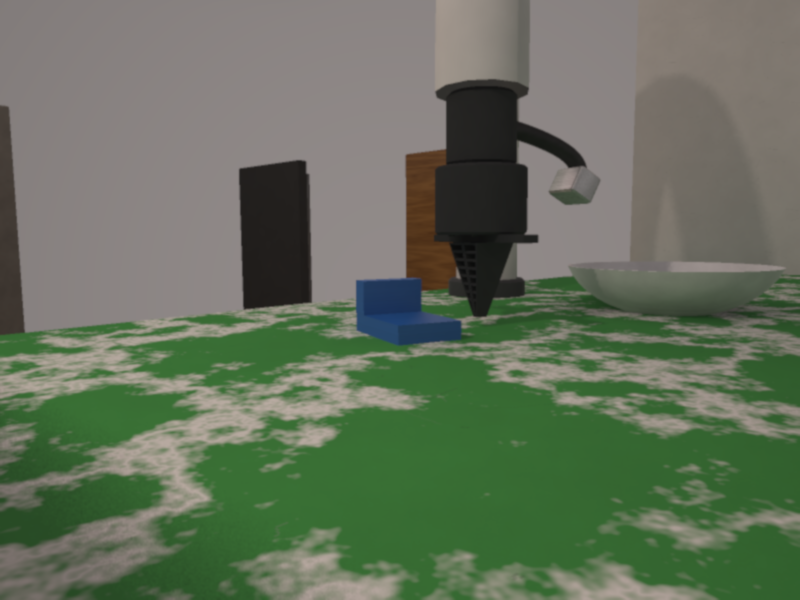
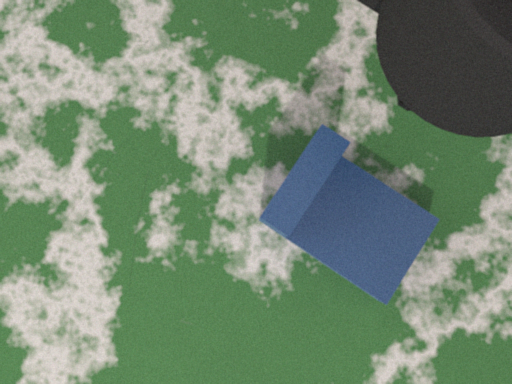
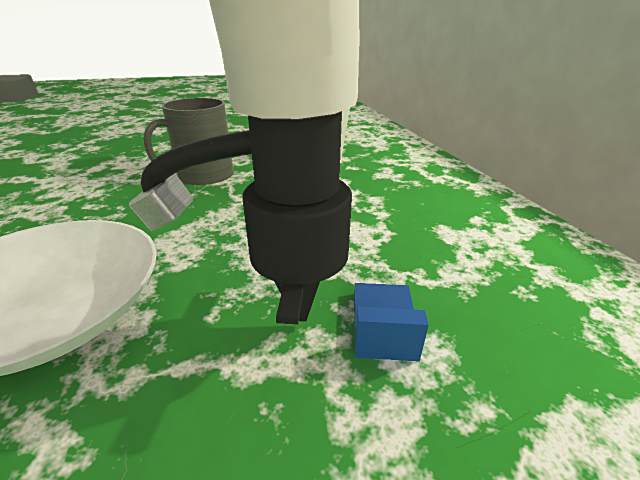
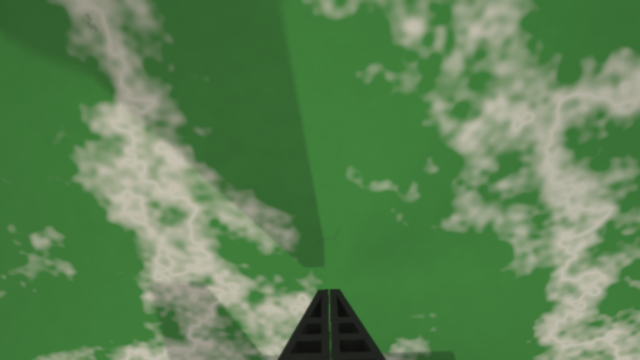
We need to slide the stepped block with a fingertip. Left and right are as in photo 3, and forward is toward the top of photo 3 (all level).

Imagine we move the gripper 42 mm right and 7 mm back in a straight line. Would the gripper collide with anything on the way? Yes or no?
Yes
